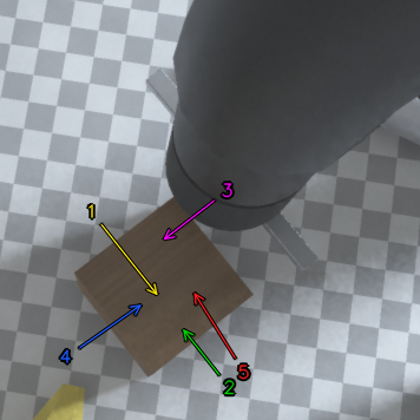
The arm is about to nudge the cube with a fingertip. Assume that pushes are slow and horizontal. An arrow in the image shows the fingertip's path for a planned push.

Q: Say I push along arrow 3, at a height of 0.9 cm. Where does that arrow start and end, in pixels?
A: From [214, 200] to [164, 238]

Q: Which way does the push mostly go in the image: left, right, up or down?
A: left

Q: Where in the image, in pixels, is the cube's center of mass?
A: [160, 291]

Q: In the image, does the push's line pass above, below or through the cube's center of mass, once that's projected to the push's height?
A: Above it

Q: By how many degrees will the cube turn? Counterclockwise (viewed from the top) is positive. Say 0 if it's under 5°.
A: 10
